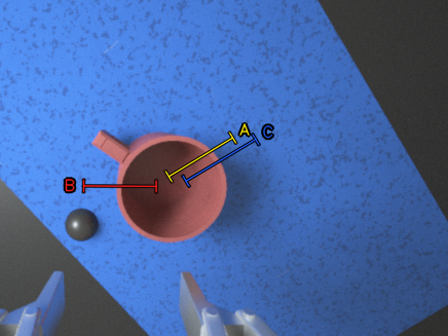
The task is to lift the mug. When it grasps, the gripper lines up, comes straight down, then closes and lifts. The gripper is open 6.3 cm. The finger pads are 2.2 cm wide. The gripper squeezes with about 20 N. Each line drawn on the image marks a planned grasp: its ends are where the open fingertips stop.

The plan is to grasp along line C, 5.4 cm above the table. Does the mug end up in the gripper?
Yes
